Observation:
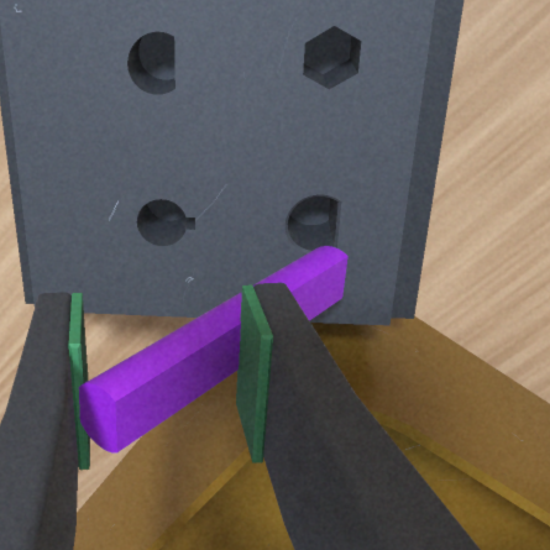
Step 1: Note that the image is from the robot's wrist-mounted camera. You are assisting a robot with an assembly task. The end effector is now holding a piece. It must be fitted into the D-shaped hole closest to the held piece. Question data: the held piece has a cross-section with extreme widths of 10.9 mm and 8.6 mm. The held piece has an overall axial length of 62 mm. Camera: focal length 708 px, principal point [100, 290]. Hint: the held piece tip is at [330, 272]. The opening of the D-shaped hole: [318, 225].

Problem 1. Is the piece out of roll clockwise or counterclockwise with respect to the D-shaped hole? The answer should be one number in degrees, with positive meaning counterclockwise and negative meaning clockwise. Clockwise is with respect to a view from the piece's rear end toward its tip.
-2

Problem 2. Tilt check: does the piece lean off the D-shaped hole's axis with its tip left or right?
Right

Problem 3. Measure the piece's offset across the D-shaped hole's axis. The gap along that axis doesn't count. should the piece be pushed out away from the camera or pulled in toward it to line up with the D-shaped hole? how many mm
pulled in toward the camera, 8.2 mm

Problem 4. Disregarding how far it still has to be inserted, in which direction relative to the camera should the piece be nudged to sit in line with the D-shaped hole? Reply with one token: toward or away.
toward

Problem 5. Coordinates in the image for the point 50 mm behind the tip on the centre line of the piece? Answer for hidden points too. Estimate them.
[159, 381]

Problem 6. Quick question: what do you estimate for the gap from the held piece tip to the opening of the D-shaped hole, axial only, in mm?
5.1 mm

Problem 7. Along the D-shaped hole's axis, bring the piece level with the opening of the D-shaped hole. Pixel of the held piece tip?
[328, 261]
